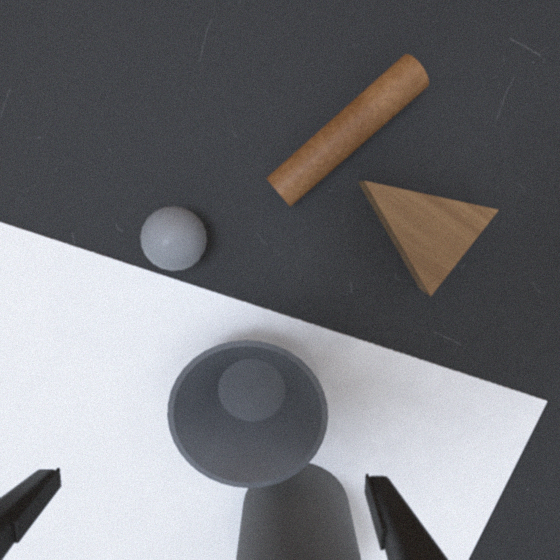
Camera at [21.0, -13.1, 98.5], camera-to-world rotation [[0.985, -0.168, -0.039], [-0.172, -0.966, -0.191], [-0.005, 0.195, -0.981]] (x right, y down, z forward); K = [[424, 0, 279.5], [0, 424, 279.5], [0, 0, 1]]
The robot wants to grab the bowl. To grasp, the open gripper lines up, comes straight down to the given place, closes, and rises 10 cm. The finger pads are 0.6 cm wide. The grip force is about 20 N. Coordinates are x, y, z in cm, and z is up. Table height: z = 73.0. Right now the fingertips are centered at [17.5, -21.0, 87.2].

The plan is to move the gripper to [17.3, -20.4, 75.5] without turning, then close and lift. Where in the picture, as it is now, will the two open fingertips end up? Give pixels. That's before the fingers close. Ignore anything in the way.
[159, 334] and [319, 337]

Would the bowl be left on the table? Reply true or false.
true

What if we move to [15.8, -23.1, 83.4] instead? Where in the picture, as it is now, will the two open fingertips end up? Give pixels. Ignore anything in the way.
[82, 468] and [311, 472]

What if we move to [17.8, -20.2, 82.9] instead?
[116, 388] and [347, 393]

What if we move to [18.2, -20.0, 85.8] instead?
[93, 421] and [372, 426]
